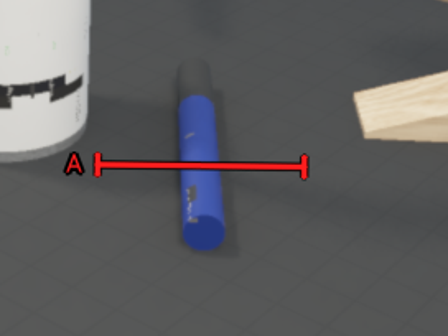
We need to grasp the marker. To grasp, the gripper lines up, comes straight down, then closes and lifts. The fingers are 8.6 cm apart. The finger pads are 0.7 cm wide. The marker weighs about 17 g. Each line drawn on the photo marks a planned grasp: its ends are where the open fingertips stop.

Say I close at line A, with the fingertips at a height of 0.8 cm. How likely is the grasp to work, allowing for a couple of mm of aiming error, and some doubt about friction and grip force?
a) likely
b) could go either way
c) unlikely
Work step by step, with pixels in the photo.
Open fingertips: (97, 164) and (304, 166)
Way in: clear.
The fingers overlap it by 0.8 cm from their tips.
Width at the pads: 1.5 cm
Once gripped, the pads press on it about 5° from head-on.
Weight: about 17 g
Center of mass: (198, 143), 1.9 cm horizontally from the middle of where it's gripped
The pads can hold that.
Answer: a
